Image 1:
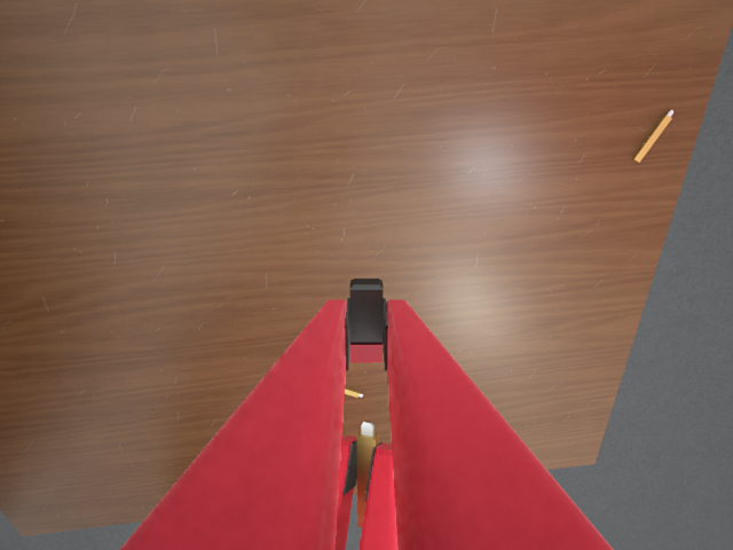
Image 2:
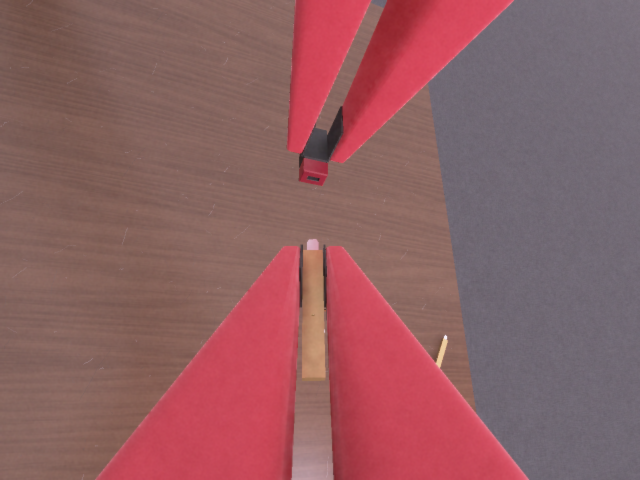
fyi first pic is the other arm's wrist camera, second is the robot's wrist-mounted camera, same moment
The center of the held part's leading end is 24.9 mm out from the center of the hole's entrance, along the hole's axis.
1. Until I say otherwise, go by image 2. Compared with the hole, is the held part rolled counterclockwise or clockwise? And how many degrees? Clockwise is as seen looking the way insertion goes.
Can't tell exactly from this view: somewhere between 11.0° clockwise and 22.0° counterclockwise. I'd look again from closer, or from another side.

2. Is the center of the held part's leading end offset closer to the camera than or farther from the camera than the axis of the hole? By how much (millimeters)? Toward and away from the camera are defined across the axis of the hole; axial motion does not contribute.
farther, 1.7 mm

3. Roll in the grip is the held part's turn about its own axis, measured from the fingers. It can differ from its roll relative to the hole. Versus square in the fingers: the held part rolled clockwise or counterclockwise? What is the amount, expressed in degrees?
Can't tell exactly from this view: somewhere between 18.0° clockwise and 15.0° counterclockwise. I'd look again from closer, or from another side.

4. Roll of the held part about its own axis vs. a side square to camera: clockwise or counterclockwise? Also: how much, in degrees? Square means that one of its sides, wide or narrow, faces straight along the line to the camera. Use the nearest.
Unclear from this view: somewhere between 17.0° clockwise and 16.0° counterclockwise. I'd look again from closer, or from another side.

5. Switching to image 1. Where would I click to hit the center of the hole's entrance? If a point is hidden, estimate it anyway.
[366, 357]

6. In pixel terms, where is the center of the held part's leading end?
[367, 421]

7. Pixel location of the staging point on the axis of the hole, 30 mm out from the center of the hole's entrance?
[366, 438]

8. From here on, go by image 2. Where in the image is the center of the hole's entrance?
[313, 178]

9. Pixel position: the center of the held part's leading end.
[312, 239]

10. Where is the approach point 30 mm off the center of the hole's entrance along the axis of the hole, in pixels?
[313, 250]

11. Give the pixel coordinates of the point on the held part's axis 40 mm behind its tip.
[313, 362]

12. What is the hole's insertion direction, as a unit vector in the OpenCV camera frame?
[-0.01, -0.84, 0.54]

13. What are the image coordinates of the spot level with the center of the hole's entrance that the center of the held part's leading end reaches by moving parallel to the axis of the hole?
[312, 181]

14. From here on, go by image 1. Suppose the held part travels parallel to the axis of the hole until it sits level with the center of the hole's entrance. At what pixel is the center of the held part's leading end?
[367, 353]

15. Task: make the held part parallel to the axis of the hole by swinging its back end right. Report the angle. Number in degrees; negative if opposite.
-0.2
